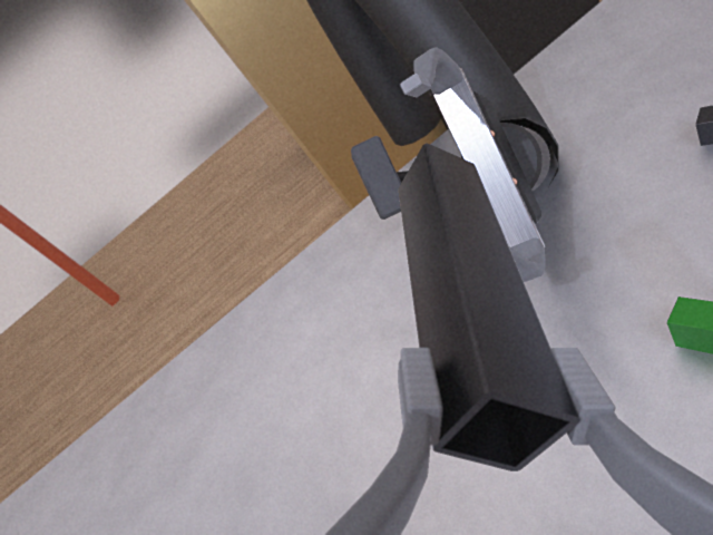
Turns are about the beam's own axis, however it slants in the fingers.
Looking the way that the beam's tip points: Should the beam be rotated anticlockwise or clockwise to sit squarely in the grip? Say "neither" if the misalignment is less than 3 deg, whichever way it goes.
anticlockwise
